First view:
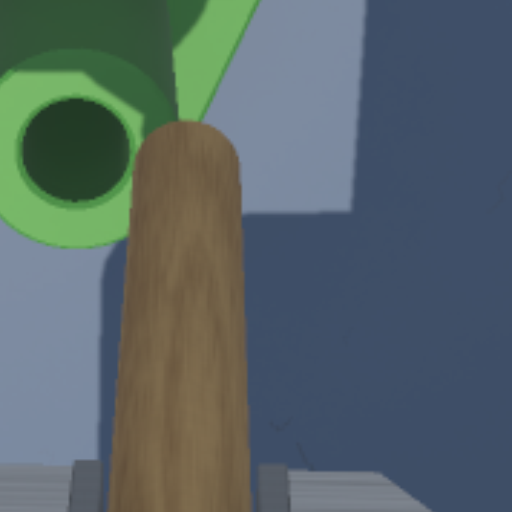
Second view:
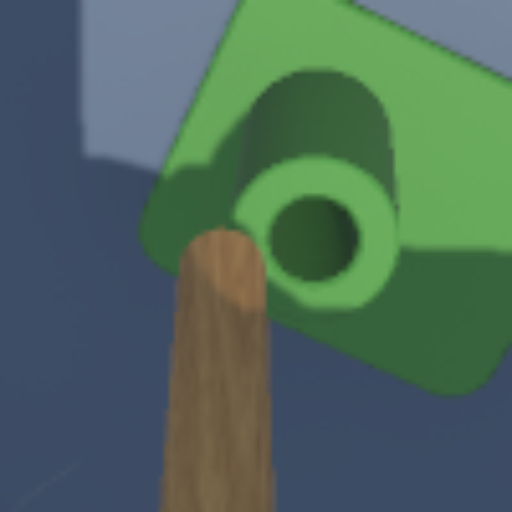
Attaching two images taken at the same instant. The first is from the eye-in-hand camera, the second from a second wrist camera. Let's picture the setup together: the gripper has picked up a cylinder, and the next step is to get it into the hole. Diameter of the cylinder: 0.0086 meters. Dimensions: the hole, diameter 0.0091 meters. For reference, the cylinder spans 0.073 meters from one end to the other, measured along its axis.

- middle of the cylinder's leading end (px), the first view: (186, 171)
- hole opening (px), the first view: (75, 153)
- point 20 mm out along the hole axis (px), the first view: (74, 250)
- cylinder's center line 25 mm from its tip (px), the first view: (183, 302)
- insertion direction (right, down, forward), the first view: [-0.03, -0.51, 0.86]
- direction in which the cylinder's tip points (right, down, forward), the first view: [0.01, -0.51, 0.86]
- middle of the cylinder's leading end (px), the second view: (222, 270)
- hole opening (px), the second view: (313, 241)
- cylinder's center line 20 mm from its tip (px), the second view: (220, 351)
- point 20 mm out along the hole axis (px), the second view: (311, 316)
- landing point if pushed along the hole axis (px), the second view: (225, 247)
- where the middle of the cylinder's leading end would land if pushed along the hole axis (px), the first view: (183, 142)
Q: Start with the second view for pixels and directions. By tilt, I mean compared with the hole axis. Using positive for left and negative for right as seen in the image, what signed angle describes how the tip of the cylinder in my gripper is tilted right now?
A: 3°
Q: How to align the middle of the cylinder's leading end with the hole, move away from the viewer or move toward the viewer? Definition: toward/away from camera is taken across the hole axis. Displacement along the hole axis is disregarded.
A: toward
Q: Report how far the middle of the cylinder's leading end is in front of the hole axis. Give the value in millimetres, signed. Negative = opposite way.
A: -1.5
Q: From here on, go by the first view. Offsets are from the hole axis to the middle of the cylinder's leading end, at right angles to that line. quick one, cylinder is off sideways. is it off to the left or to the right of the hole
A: to the right
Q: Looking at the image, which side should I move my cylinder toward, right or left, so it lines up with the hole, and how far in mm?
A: Left, 9.0 mm
